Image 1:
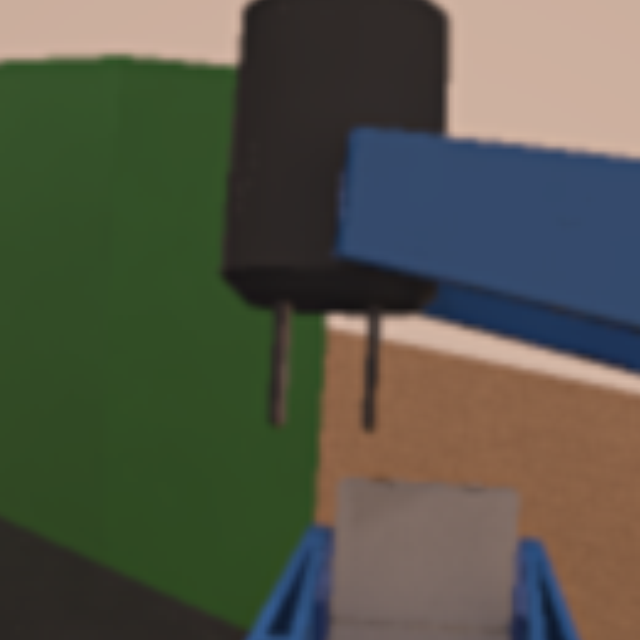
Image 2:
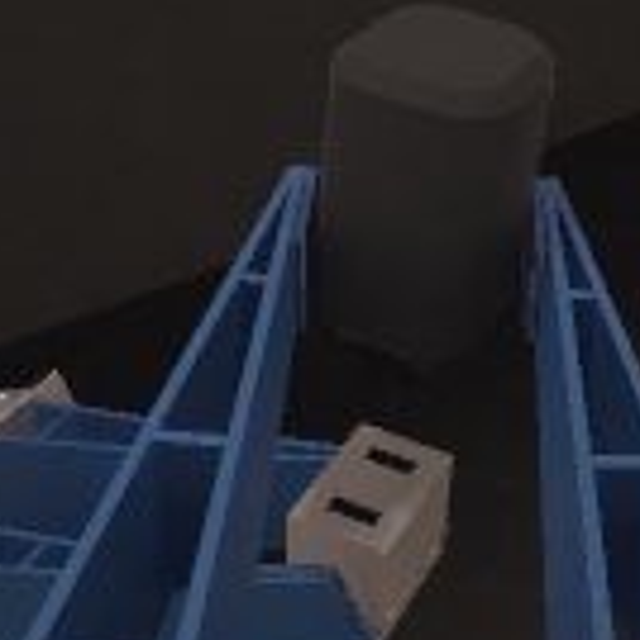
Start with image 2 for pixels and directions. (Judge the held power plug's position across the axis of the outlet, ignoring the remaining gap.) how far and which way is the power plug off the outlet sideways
2.6 mm right

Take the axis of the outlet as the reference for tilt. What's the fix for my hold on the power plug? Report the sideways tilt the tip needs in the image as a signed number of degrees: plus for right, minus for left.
3°

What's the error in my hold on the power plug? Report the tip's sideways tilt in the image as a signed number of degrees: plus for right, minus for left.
-3°

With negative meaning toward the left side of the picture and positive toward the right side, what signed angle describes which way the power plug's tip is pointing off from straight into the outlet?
-3°

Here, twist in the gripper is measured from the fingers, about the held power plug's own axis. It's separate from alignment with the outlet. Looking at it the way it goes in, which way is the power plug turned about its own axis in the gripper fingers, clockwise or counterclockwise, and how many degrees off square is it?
24° clockwise

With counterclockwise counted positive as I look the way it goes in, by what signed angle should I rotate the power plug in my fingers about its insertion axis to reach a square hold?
24°

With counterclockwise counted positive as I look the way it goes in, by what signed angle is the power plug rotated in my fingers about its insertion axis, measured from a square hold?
-24°

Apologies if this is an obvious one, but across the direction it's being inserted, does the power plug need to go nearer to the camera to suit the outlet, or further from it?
nearer

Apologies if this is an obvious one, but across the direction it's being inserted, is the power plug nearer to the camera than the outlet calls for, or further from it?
further

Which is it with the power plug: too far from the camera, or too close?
Too far from the camera, 15.2 mm.
